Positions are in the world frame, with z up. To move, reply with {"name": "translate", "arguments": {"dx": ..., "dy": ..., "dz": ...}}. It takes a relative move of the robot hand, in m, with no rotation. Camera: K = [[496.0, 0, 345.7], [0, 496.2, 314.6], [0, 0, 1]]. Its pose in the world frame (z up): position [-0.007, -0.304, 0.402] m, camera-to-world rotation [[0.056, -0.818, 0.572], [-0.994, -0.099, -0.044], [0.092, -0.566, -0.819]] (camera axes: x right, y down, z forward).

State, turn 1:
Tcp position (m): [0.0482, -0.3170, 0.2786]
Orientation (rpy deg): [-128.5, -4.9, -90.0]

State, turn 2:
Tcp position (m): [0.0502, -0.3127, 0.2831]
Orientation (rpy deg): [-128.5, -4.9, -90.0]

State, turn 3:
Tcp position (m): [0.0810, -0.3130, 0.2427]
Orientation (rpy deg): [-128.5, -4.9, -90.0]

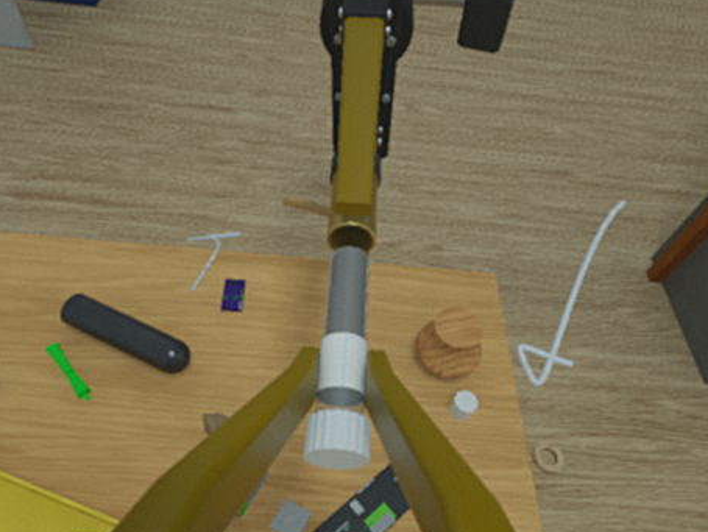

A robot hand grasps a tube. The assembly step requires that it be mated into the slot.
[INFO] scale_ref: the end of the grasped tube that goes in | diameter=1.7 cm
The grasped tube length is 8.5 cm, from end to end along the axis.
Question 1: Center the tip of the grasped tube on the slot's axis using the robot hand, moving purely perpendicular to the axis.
{"name": "translate", "arguments": {"dx": 0.0000, "dy": 0.0001, "dz": 0.0006}}
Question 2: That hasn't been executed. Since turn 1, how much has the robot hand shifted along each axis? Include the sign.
[0.0328, 0.0040, -0.0359]
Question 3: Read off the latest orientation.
[-128.5, -4.9, -90.0]
